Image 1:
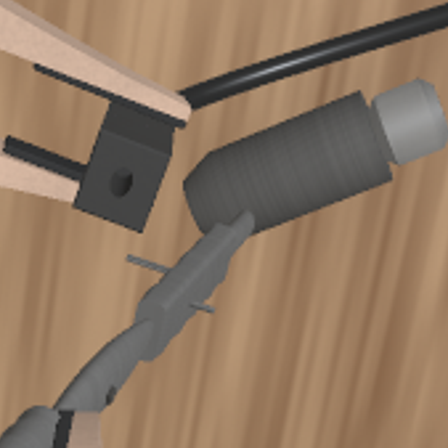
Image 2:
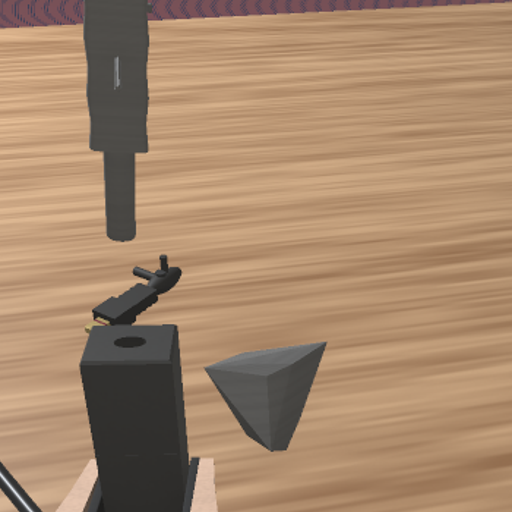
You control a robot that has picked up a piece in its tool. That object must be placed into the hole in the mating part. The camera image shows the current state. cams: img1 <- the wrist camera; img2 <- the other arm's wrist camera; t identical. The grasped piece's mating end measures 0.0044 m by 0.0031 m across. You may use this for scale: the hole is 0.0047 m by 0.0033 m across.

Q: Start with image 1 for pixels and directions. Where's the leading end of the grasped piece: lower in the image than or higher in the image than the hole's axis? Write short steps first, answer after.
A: Tip at (244, 224), hole at (121, 182)
Gap along the axis ≈ 8.4 mm
Pushed straight in, it lands at (242, 211)
Its miss has a component of 29.1 px down in the image
Scale that way ≈ 6.6 px/mm
Offset = 29.1 / 6.6 = 4.4 mm
Final answer: Lower

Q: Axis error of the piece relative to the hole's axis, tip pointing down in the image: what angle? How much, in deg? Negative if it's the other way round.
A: -2

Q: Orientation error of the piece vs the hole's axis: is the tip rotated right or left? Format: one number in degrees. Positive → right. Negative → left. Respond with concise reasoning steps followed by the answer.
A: Tip at (244, 224)
50 mm back along its center line: (138, 339)
If it were straight, that would be at (256, 331)
The difference has a component of 118.1 px left
At about 8.86 px/mm, that's 118.1 / 8.86 = 13.3 mm
Its back end leans asin(13.3 / 50) = 15° that way, so its tip points right
Final answer: 15

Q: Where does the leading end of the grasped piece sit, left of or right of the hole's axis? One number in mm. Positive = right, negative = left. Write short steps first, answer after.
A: Tip at (244, 224), hole at (121, 182)
Gap along the axis ≈ 8.4 mm
Pushed straight in, it lands at (242, 211)
Its miss has a component of 121.3 px right
Scale that way ≈ 6.67 px/mm
Offset = 121.3 / 6.67 = 18.2 mm
Final answer: 18.2
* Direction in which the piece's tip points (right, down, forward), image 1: [0.26, -0.39, 0.88]
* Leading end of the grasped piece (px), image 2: (121, 236)
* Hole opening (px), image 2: (130, 342)
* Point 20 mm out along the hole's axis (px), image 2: (111, 200)
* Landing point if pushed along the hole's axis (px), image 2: (127, 287)
